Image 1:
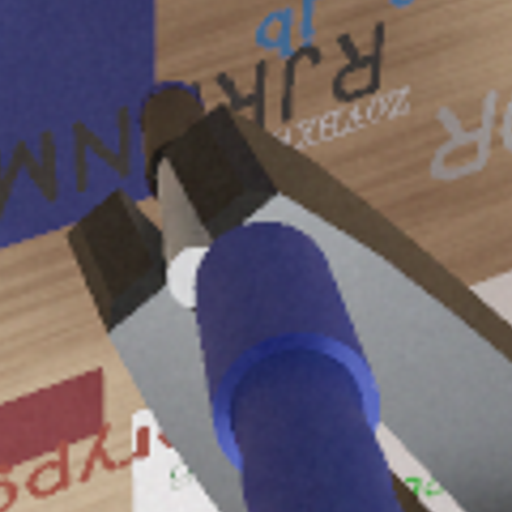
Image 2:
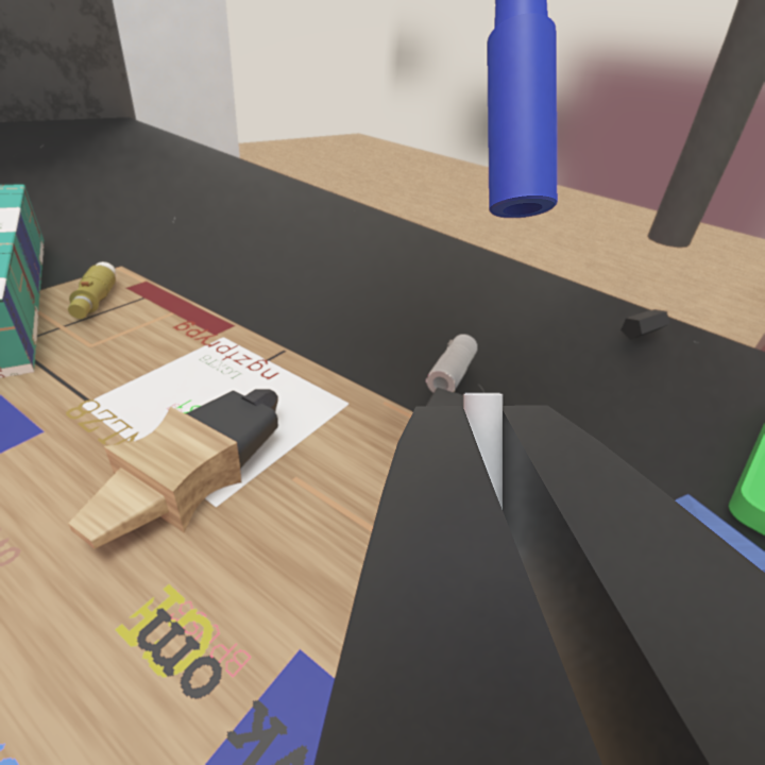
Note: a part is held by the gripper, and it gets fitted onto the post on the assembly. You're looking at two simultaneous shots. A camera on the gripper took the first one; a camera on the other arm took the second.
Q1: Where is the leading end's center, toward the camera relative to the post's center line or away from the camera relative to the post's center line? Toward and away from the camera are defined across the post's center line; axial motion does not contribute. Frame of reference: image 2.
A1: away

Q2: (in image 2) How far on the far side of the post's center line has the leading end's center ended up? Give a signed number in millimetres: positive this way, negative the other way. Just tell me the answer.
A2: 4.2

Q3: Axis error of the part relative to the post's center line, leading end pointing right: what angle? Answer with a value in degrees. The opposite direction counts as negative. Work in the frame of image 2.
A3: 0

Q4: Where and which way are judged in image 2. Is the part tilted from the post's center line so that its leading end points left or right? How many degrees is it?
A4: 0°

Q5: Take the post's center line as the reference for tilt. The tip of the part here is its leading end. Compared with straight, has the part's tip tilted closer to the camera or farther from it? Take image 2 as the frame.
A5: Farther from the camera.

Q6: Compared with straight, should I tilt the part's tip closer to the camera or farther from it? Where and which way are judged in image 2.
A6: Closer to the camera.
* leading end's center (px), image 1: x=262, y=287
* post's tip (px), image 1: x=199, y=277
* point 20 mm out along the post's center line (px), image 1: x=212, y=351
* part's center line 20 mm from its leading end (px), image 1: x=291, y=392
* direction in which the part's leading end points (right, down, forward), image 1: [0.00, -0.40, 0.92]
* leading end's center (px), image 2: x=522, y=209
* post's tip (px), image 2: x=482, y=394
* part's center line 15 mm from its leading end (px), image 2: x=521, y=99
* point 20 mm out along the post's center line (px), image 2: x=482, y=245
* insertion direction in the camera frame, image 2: [0.01, 1.00, 0.02]
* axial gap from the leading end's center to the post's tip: 25.7 mm
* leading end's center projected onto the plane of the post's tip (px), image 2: x=523, y=393
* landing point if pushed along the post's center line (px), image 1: x=237, y=201

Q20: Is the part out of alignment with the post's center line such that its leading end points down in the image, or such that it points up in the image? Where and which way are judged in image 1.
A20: up

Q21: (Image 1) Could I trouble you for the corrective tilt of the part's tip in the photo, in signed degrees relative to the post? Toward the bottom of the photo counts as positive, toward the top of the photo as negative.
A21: +2°
